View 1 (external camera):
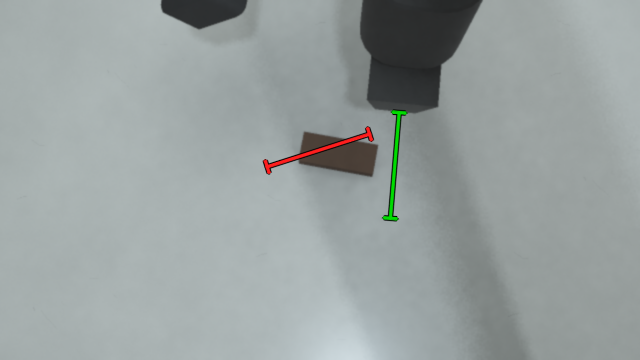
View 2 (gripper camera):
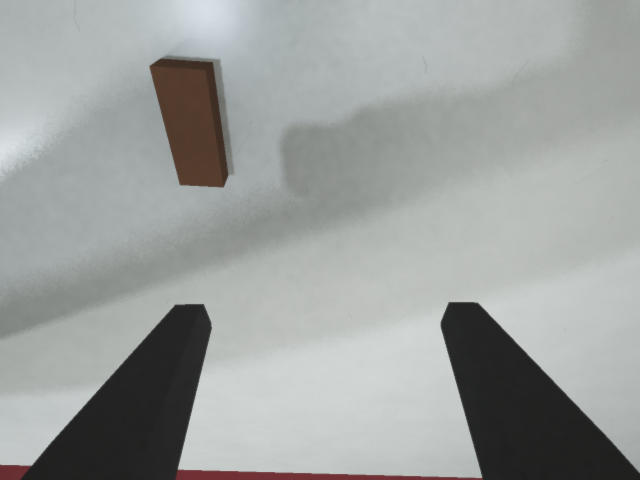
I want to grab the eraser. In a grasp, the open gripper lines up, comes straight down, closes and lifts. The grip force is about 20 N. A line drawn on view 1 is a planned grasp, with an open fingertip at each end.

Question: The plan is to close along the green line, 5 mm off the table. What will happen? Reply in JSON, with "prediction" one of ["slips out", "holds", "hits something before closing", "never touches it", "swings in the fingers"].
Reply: {"prediction": "never touches it"}
